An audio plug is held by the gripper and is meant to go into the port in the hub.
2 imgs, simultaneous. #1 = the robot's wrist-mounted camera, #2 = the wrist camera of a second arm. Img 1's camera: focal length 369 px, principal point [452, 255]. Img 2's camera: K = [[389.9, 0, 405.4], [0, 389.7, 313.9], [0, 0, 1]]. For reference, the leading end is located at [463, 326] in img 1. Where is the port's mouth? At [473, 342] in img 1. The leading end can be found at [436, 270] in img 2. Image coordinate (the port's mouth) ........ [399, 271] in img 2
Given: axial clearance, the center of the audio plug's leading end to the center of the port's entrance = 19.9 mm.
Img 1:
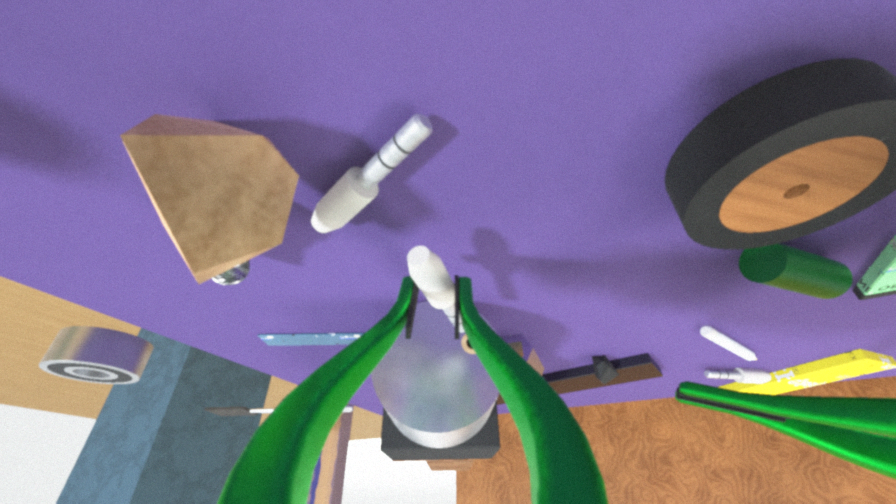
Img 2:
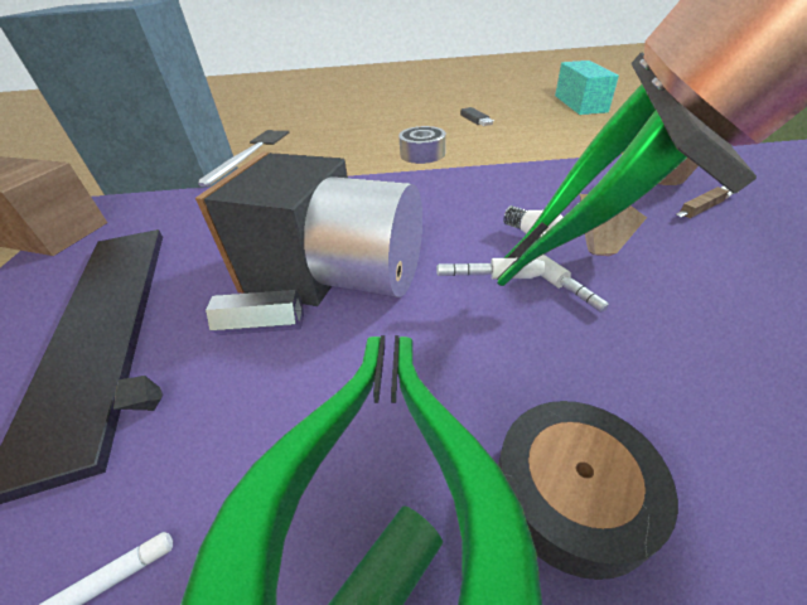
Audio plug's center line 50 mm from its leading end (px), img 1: [425, 267]
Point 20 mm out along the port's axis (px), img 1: [475, 325]
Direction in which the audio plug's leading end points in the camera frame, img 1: [0.27, 0.54, 0.79]
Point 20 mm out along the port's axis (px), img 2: [434, 276]
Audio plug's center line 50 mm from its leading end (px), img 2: [529, 268]
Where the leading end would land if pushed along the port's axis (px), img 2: [402, 265]
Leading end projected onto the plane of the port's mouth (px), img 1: [461, 343]
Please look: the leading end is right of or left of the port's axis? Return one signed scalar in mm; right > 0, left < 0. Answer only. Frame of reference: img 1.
-5.4
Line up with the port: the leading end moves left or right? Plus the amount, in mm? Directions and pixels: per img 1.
Right, 5.4 mm
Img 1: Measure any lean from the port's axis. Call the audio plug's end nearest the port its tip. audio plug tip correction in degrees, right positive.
-16
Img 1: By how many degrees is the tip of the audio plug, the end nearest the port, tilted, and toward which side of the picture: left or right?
16° to the right
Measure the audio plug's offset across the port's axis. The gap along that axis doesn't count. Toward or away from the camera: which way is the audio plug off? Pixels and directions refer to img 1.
Toward the camera
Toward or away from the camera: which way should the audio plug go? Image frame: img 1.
Away from the camera
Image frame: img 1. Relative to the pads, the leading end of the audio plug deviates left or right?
Right
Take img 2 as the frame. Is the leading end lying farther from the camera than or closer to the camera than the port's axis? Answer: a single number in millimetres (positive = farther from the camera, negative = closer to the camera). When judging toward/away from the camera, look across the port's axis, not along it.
+4.2
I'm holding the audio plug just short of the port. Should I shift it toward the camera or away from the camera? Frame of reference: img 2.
I should shift it toward the camera.
